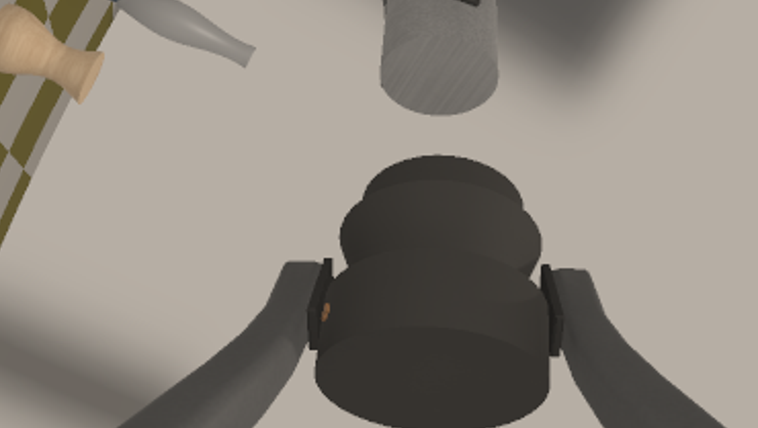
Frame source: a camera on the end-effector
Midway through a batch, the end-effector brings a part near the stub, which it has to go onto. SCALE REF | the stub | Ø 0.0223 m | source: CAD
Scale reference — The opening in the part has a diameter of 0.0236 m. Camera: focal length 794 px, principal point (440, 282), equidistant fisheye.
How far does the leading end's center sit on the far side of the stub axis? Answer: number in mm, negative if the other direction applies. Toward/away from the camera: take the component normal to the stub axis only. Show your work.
Leading end at (442, 209), stub at (439, 78)
Gap along the axis ≈ 22.6 mm
Pushed straight on, it lands at (445, 114)
Its miss has a component of 35.9 px further from the camera
Scale that way ≈ 3.4 px/mm
Offset = 35.9 / 3.4 = 10.6 mm
=> 10.6
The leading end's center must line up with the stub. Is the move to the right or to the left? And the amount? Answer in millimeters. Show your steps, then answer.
Leading end at (442, 209), stub at (439, 78)
Gap along the axis ≈ 22.6 mm
Pushed straight on, it lands at (445, 114)
Its miss has a component of 7.2 px to the right
Scale that way ≈ 5.19 px/mm
Offset = 7.2 / 5.19 = 1.4 mm
=> 1.4 mm left
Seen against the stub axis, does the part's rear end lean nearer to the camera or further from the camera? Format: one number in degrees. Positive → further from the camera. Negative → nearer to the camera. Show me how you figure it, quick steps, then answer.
If it were straight, the part would be seen about 57° from end-on
It's seen about 51° from end-on
Its rear end leans 57 - 51 = 6° nearer to the camera, so its leading end points further from the camera
=> -6
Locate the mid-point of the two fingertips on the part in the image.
(436, 279)
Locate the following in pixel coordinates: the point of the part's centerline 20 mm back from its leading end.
(437, 301)
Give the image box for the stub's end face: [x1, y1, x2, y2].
[379, 36, 498, 115]
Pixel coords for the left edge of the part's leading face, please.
(362, 205)
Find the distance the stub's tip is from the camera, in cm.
15.0 cm
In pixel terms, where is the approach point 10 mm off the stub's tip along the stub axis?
(437, 118)
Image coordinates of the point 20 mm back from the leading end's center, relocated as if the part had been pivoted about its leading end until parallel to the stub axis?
(440, 307)
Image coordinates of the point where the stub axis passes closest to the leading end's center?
(435, 175)
